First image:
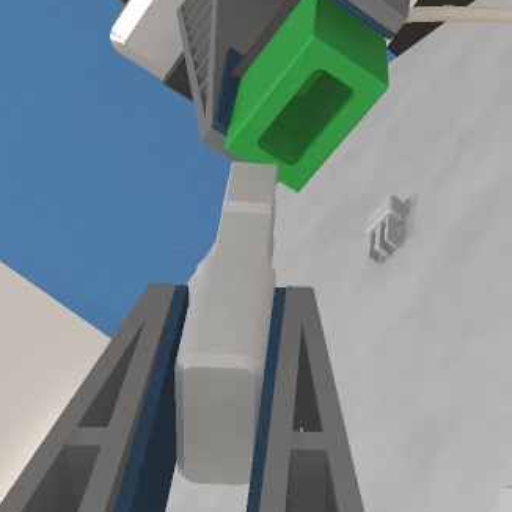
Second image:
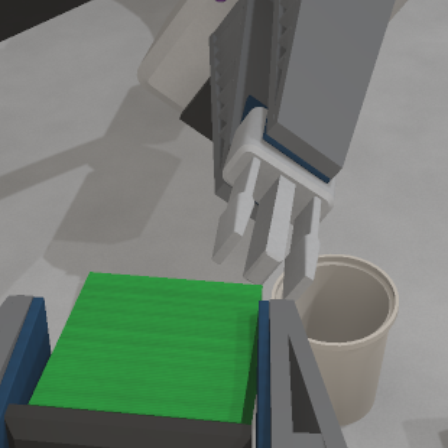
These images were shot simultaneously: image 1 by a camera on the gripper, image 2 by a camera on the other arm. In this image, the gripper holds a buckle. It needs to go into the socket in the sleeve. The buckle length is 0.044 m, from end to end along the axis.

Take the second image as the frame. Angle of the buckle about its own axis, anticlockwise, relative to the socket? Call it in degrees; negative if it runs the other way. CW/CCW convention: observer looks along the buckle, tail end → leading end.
+32
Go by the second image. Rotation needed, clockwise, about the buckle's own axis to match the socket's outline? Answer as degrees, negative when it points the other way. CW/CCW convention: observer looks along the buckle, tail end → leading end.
+32
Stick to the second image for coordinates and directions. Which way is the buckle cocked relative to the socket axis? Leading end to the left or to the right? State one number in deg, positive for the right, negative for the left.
-1
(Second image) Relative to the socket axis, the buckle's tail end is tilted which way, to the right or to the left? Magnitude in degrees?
Right, 1 deg
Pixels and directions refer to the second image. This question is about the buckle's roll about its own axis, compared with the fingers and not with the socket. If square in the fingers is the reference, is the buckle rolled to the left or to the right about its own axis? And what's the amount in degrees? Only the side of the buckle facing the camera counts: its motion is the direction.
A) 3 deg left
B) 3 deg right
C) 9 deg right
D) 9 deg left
A
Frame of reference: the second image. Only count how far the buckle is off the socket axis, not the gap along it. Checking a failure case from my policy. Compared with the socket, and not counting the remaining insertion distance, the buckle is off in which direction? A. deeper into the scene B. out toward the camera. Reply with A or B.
B
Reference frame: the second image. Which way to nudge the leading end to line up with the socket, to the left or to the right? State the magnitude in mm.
Left, 11 mm
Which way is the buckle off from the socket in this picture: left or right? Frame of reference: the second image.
right
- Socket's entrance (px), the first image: (304, 118)
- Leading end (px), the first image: (253, 204)
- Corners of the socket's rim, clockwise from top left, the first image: (317, 65), (357, 92), (292, 169), (253, 144)
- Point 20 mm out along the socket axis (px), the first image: (297, 186)
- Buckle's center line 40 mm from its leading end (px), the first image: (222, 403)
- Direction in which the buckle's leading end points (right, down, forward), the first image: [-0.02, -0.51, 0.86]
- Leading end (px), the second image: (262, 270)
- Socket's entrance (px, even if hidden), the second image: (177, 317)
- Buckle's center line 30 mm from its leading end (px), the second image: (280, 178)
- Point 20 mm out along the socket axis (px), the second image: (199, 240)
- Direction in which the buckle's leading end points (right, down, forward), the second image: [-0.10, 0.46, -0.88]
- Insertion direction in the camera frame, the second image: [-0.09, 0.48, -0.87]
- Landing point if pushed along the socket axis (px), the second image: (254, 319)
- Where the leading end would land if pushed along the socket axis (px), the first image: (260, 164)
